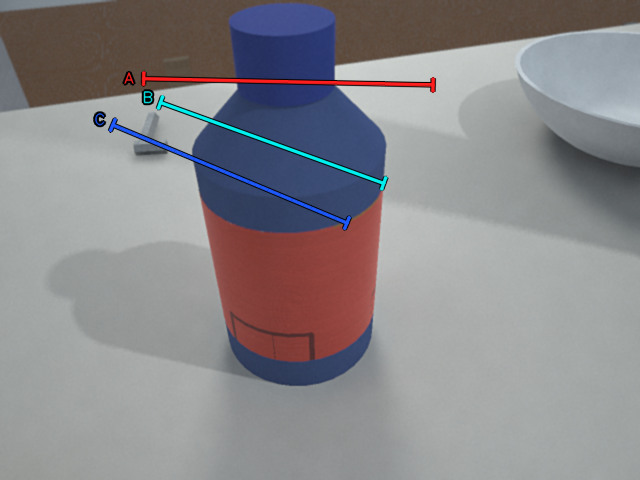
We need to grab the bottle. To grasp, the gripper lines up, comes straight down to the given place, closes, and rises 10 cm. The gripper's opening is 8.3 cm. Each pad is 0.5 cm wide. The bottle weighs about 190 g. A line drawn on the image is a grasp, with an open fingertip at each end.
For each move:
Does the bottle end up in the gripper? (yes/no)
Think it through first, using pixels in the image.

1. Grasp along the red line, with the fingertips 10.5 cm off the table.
Open fingertips: (143, 78) and (433, 84)
Way in: clear.
The fingers overlap it by 1.7 cm from their tips.
Width at the pads: 2.7 cm
Once gripped, the pads press on it head-on.
Weight: about 190 g
Center of mass: (294, 230), 0.1 cm horizontally from the middle of where it's gripped
The pads can hold that.
Answer: yes
